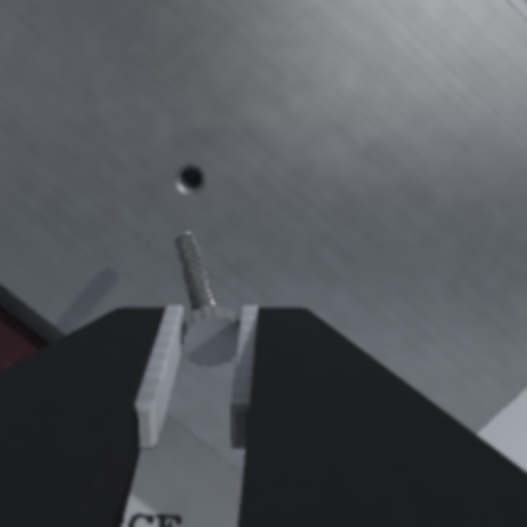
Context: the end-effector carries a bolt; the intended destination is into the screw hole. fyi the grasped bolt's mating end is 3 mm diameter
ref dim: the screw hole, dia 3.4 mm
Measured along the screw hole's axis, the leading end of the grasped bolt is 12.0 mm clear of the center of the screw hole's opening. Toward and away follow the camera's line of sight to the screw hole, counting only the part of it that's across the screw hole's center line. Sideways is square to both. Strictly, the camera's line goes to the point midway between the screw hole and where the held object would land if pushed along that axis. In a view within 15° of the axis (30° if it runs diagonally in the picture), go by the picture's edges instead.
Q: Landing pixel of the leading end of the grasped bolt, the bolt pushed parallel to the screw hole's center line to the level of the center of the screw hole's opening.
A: (194, 213)
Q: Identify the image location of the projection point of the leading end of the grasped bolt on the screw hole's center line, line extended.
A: (181, 203)
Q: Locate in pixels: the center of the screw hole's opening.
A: (190, 179)
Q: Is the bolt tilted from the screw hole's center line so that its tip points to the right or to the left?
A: left
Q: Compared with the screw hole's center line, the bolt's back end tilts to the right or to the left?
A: right
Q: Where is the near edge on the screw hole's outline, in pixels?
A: (194, 169)
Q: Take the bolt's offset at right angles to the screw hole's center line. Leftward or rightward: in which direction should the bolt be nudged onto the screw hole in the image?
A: Leftward
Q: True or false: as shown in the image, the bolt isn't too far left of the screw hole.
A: True
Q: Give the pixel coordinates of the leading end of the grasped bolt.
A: (185, 240)
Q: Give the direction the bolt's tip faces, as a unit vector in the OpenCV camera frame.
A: [-0.24, -0.47, 0.85]
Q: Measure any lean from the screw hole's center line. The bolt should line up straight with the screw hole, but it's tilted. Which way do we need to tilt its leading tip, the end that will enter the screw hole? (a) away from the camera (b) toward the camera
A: a
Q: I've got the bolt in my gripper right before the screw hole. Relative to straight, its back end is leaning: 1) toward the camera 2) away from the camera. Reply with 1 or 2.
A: 2
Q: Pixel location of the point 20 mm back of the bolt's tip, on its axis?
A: (209, 328)
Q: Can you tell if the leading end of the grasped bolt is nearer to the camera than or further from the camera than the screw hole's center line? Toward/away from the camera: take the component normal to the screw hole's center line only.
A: further
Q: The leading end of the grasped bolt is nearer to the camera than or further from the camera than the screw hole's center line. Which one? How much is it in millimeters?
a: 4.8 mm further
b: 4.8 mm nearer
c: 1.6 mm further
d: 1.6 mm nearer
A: a
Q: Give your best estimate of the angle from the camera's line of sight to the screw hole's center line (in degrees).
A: 16.3 degrees
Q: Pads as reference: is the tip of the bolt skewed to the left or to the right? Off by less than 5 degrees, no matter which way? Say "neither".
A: left
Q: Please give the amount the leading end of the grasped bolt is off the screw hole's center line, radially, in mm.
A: 5.2 mm
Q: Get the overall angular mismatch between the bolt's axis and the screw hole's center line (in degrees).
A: 18.5 degrees
